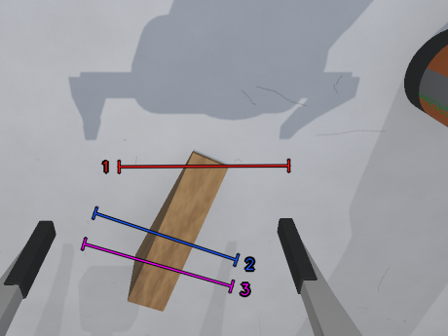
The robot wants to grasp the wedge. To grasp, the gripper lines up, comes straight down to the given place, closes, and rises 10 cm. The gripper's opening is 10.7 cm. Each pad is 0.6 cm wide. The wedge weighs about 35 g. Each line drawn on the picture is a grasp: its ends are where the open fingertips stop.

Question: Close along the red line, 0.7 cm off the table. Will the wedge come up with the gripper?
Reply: No
